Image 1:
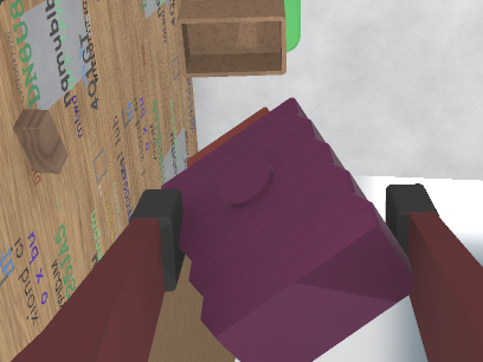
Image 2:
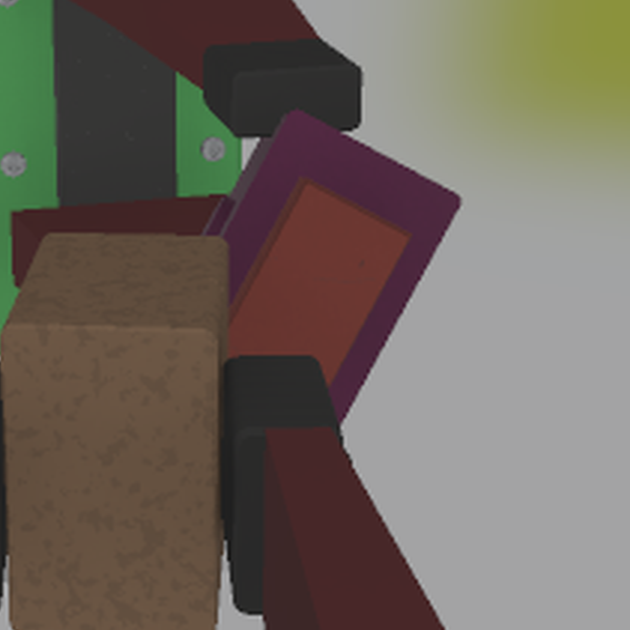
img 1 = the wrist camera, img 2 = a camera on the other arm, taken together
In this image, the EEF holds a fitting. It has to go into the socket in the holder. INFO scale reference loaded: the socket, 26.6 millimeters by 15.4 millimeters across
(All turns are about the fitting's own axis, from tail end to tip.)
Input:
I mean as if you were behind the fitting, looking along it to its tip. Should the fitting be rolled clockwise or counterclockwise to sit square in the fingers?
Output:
Clockwise

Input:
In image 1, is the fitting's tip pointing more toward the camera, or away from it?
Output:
Away

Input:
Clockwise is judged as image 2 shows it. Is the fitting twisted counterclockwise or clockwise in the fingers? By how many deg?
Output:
29° clockwise

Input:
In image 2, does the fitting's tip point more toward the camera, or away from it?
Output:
Toward

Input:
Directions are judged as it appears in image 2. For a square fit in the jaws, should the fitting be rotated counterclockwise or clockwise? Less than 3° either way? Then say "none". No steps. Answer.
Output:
Counterclockwise
